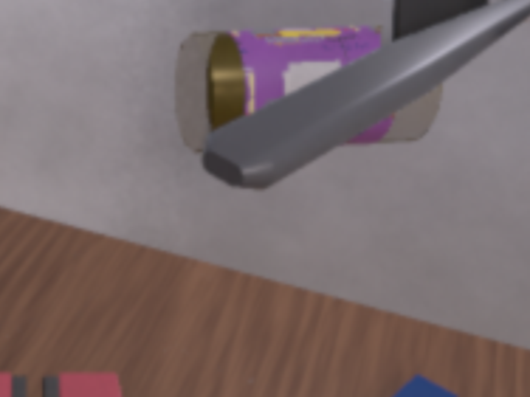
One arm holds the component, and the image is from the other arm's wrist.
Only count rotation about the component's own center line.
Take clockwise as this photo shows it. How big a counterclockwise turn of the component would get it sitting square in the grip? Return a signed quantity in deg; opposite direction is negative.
+19

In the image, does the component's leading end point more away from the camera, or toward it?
toward

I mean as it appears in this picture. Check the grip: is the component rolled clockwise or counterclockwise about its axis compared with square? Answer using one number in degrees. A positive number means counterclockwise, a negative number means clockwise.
-19

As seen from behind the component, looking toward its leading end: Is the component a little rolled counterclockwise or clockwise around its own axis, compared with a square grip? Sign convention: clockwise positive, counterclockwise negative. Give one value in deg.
-19

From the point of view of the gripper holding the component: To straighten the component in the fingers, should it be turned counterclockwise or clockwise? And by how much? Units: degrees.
19 degrees clockwise
